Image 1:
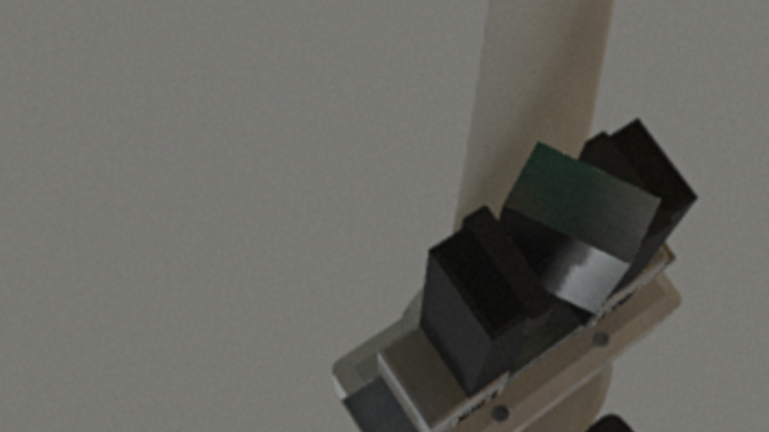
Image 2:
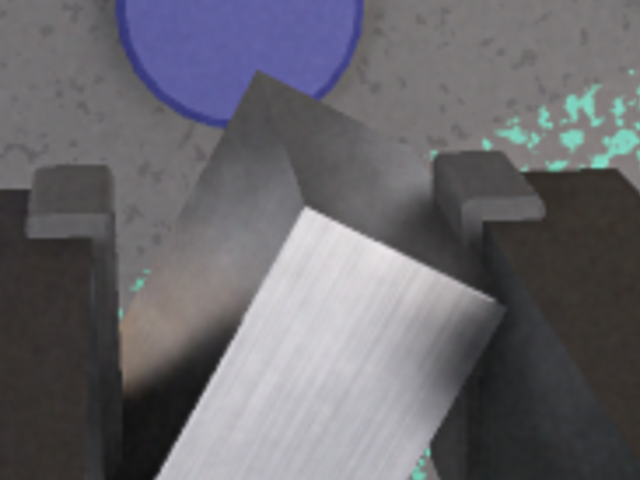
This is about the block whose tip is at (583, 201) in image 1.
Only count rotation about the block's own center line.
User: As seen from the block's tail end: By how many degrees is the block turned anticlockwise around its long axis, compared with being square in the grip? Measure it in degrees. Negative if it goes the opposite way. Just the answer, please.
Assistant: -29
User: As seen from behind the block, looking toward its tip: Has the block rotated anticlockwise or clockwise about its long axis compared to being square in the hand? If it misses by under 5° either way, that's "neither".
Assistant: clockwise
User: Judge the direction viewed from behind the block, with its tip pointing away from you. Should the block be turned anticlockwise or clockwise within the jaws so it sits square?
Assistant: anticlockwise
